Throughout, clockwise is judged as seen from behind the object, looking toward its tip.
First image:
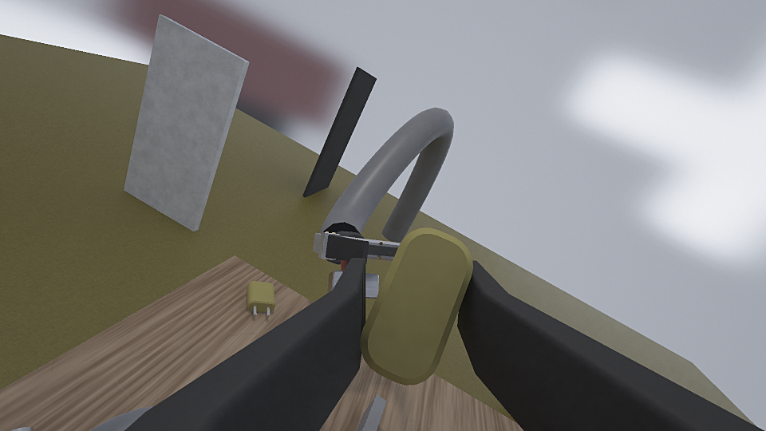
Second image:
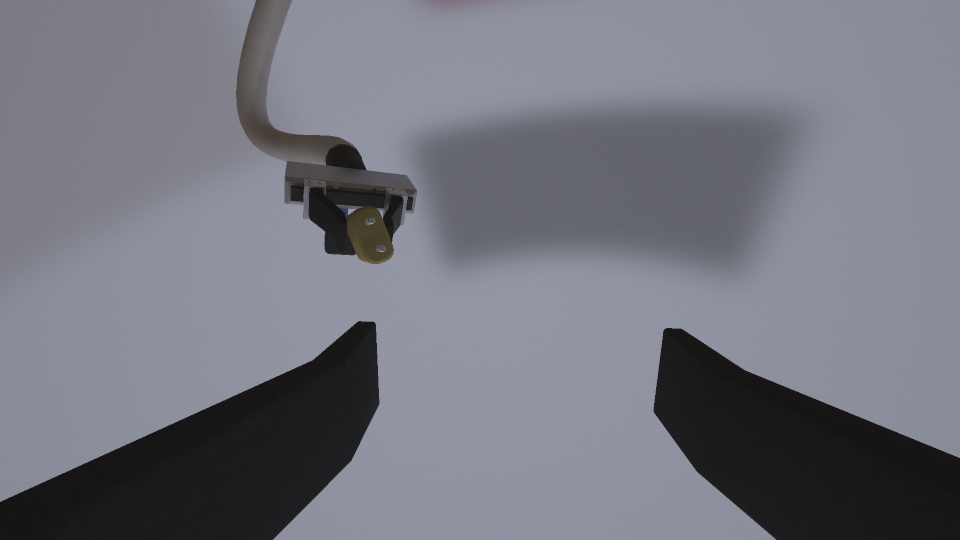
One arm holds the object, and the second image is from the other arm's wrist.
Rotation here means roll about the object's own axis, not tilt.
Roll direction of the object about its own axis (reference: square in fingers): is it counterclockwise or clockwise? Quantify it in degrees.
clockwise, 23°
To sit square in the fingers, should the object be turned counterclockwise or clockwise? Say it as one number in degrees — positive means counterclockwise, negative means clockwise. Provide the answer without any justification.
23
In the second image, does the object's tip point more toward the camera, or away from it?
toward
